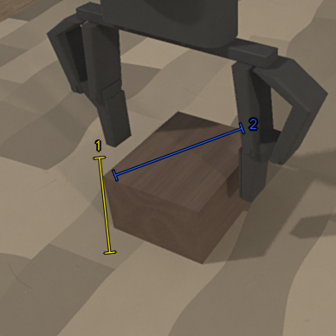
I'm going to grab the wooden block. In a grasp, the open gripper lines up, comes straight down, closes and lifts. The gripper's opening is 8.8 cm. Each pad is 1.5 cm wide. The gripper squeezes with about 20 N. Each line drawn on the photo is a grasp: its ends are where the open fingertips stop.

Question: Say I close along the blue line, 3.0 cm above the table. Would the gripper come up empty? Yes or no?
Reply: Yes
